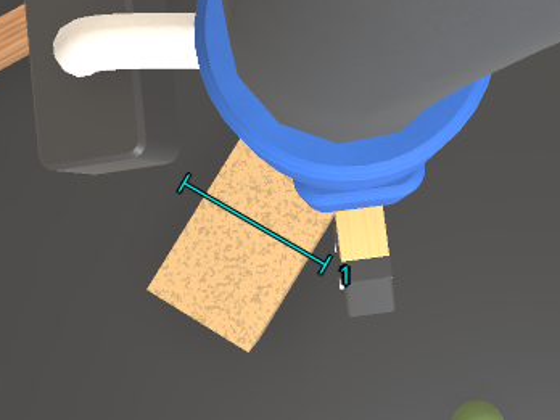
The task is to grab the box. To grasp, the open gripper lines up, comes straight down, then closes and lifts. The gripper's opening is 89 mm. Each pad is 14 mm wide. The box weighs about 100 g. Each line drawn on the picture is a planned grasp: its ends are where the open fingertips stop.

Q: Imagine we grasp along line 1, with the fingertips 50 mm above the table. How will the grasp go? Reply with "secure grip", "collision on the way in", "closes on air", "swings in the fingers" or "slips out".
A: secure grip
